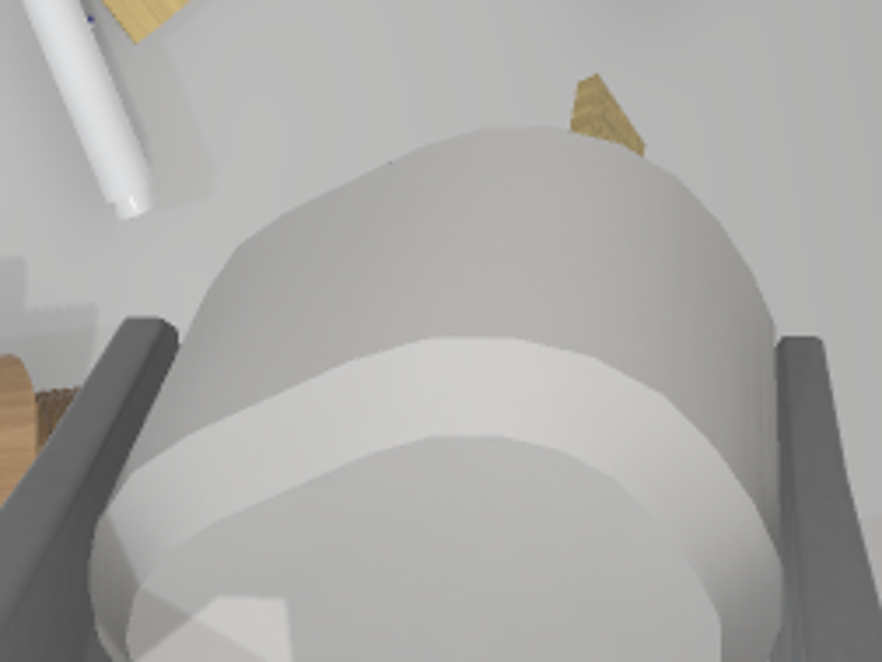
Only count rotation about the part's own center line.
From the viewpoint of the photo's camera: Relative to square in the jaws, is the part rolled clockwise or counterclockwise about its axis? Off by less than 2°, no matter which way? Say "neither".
counterclockwise
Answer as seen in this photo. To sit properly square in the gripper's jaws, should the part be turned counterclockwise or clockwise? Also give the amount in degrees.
31° clockwise
